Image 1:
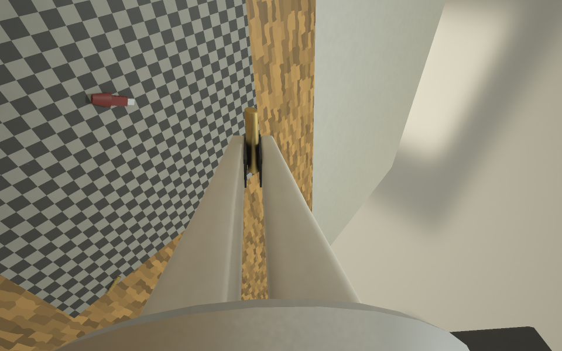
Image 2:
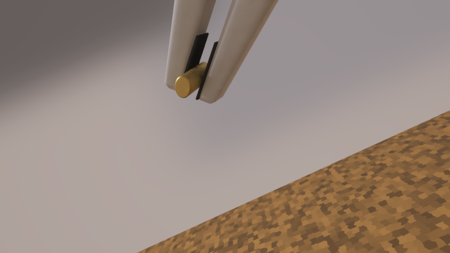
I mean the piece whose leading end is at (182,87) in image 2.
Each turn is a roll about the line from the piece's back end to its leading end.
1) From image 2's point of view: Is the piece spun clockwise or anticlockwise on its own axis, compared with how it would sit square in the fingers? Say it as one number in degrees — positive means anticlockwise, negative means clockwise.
20.7
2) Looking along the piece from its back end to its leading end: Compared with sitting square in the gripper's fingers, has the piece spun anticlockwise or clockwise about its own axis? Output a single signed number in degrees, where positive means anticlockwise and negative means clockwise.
-20.7
